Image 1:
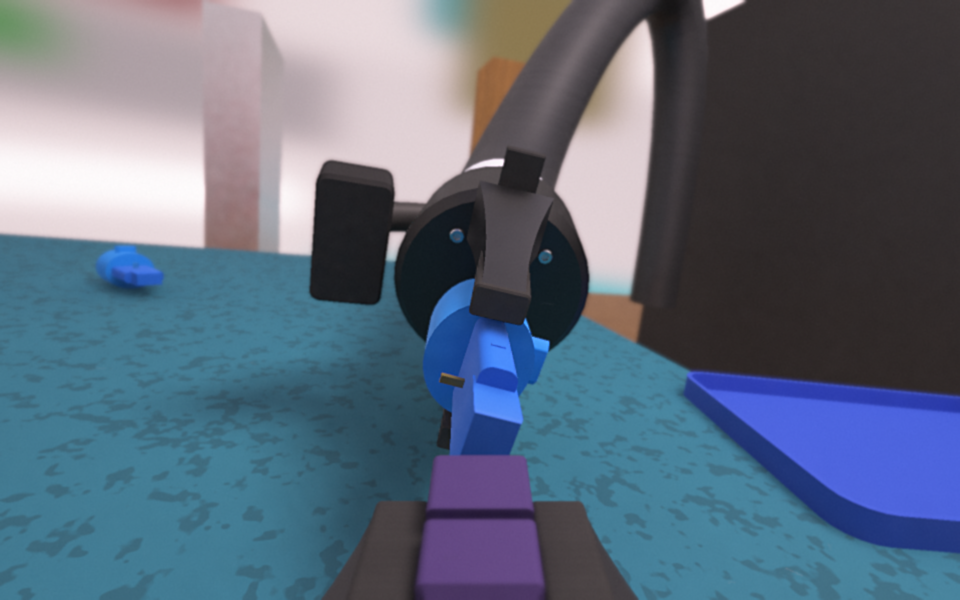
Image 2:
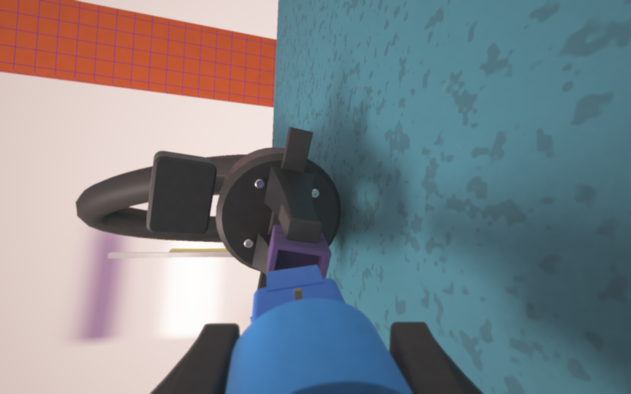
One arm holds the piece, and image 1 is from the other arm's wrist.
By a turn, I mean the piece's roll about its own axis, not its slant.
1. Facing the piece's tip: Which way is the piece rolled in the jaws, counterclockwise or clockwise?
clockwise
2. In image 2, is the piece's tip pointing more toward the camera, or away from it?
away
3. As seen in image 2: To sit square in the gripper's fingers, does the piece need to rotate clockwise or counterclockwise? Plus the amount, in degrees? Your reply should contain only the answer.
5 deg clockwise
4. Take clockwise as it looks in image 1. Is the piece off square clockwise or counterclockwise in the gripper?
clockwise
